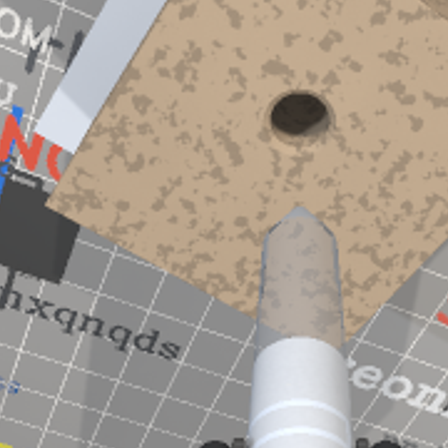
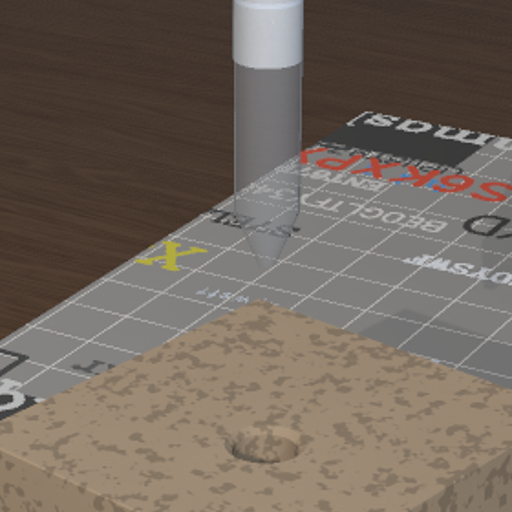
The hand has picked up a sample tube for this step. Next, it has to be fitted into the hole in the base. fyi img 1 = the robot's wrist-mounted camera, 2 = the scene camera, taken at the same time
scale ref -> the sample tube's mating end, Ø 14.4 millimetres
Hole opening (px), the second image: (265, 443)
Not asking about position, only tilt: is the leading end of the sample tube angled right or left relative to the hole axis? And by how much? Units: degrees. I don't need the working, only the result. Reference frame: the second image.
0 deg
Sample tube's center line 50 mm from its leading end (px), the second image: (268, 43)
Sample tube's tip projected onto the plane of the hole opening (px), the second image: (265, 443)
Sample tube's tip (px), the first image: (299, 214)
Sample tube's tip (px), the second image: (266, 264)
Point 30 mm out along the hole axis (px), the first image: (299, 179)
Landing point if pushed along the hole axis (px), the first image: (299, 124)
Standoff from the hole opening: 44 mm
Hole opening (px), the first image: (299, 123)
